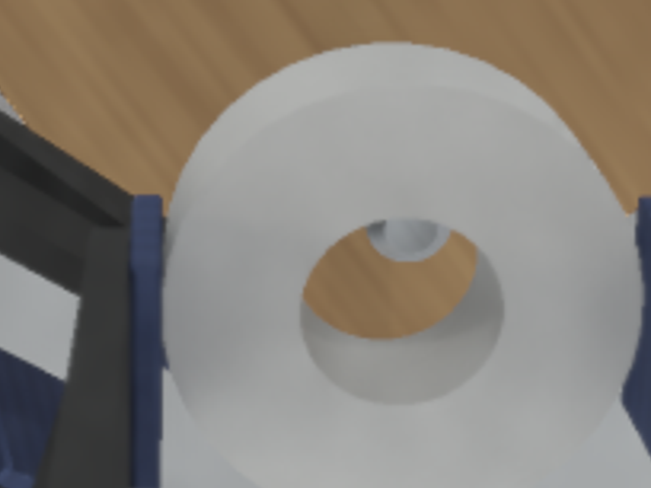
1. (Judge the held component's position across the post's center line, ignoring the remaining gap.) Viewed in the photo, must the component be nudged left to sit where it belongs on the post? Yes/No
No
